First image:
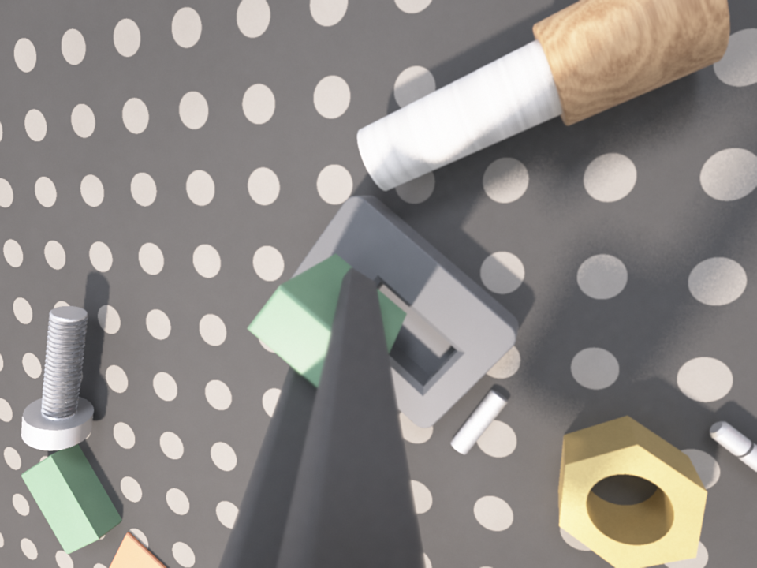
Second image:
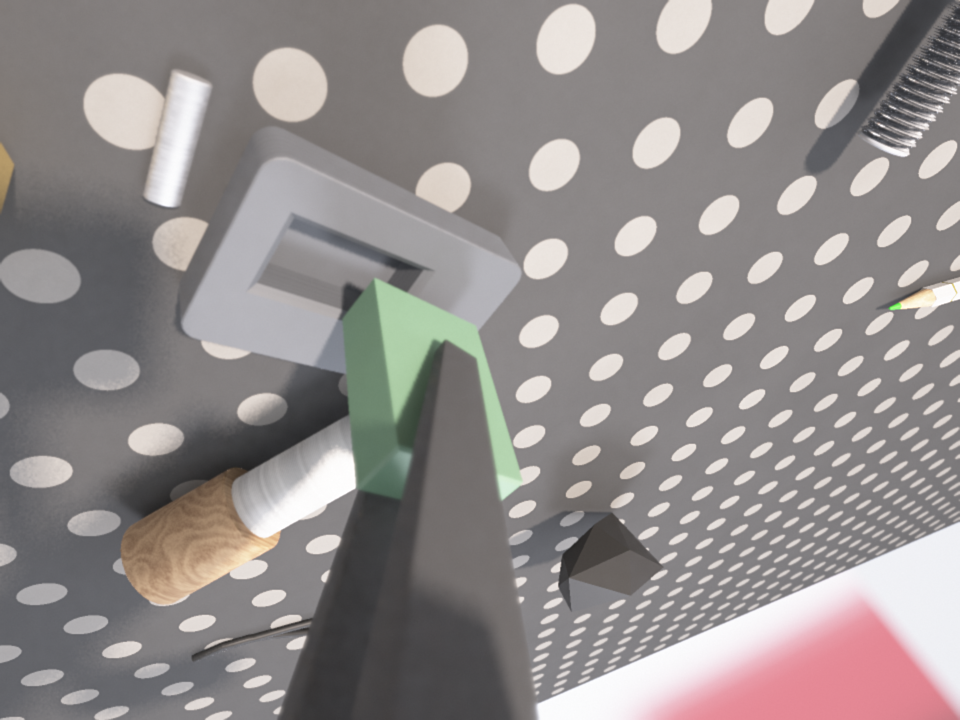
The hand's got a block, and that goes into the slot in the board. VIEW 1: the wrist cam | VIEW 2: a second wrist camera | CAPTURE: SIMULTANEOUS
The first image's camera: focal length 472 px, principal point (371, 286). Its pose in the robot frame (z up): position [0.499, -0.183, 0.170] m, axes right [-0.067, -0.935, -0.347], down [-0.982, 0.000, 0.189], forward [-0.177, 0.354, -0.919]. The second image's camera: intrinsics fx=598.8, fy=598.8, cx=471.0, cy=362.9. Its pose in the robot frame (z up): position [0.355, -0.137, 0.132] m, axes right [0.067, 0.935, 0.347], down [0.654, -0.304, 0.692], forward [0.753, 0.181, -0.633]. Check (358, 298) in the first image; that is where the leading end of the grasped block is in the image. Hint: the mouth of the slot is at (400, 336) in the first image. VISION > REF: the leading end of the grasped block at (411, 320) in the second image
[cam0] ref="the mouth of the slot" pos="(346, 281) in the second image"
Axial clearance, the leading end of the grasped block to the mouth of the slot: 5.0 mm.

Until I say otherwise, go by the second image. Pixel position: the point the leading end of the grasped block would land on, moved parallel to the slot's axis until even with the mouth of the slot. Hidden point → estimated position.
(405, 308)
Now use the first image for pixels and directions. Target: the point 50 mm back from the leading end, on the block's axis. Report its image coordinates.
(314, 347)
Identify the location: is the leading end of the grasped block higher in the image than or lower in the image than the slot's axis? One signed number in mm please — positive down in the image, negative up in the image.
-13.7
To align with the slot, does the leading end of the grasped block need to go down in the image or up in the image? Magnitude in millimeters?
Down, 13.7 mm
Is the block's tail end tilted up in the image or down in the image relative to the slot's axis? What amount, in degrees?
Down, 1°
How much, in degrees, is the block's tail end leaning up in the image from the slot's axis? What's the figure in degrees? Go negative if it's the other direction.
-1
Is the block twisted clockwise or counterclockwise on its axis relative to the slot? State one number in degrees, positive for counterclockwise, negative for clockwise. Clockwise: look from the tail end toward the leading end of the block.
-1
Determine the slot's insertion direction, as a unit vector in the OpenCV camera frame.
[0.35, -0.19, 0.92]
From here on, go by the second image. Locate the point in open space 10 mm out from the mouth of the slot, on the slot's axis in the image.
(355, 306)
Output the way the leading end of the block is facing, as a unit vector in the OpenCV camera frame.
[-0.20, -0.71, 0.68]
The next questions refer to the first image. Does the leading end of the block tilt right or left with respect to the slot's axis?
Left
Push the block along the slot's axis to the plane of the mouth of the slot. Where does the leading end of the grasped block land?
(363, 295)
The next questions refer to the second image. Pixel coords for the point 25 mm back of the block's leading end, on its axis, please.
(424, 390)
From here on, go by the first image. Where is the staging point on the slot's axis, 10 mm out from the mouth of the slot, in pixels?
(391, 344)
